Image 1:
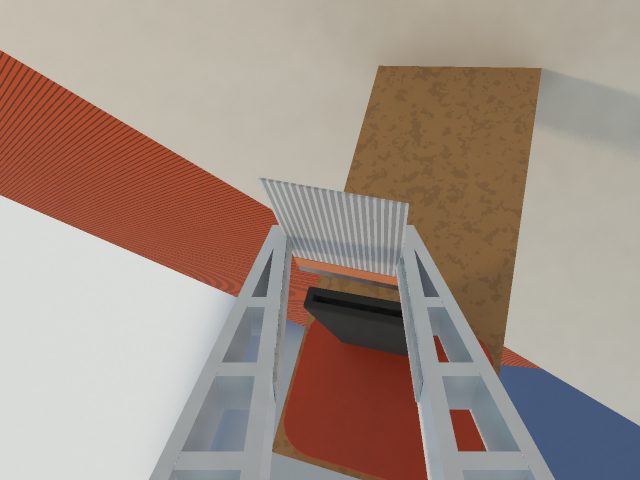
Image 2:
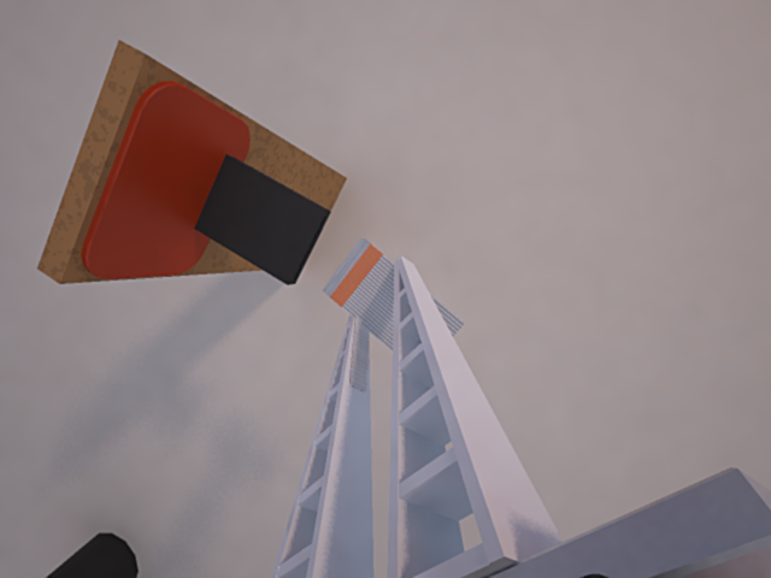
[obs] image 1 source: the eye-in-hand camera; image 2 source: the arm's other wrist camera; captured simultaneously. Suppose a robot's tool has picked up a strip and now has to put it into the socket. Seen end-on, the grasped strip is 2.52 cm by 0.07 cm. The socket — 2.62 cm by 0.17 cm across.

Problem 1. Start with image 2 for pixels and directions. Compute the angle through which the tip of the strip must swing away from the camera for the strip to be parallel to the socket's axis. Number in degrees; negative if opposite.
+2
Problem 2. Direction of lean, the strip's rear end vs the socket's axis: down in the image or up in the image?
Down
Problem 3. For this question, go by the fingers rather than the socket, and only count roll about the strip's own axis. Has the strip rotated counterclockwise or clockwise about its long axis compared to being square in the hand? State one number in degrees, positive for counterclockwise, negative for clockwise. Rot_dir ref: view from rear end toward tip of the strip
-14
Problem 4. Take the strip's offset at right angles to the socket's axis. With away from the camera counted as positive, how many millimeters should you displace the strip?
-3 mm
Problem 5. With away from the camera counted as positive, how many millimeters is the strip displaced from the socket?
3 mm
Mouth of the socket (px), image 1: (357, 306)
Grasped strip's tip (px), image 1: (348, 279)
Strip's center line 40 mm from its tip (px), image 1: (335, 210)
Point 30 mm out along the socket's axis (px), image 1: (327, 266)
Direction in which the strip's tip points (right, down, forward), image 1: [0.09, 0.38, 0.92]
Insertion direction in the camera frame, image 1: [0.26, 0.41, 0.87]
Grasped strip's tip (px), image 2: (341, 264)
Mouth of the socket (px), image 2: (310, 248)
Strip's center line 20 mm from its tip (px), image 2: (383, 299)
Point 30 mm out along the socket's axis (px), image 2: (380, 289)
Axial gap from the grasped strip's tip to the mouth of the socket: 12 mm
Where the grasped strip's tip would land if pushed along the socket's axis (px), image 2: (314, 247)
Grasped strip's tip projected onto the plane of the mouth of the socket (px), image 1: (359, 294)
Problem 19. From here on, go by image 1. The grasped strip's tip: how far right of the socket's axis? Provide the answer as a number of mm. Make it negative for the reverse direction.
0
